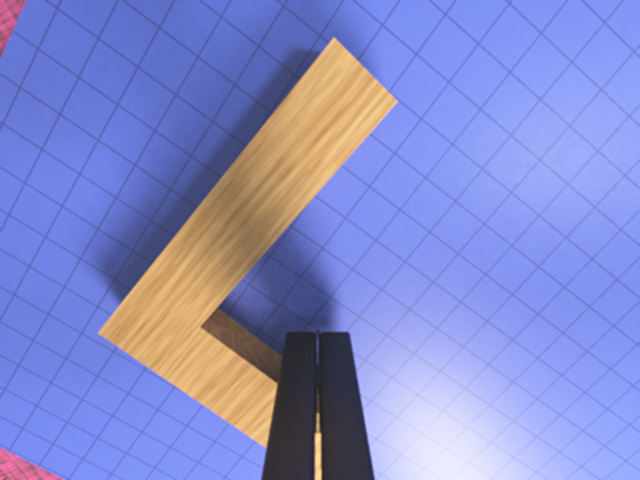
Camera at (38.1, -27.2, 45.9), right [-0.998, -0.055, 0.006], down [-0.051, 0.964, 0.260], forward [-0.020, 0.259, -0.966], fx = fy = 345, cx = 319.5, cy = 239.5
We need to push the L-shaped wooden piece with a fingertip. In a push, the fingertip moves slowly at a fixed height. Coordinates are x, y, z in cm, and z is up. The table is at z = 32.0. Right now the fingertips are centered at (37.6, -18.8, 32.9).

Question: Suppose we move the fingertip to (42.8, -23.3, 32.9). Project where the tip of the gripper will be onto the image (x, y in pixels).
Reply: (191, 244)

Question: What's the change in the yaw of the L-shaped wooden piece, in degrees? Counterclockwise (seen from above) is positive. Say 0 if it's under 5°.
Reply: 0
